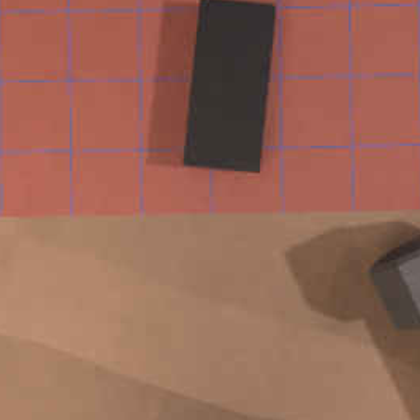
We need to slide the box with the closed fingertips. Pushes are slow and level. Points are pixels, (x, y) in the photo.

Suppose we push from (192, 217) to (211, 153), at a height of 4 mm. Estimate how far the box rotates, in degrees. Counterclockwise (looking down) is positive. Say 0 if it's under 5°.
0
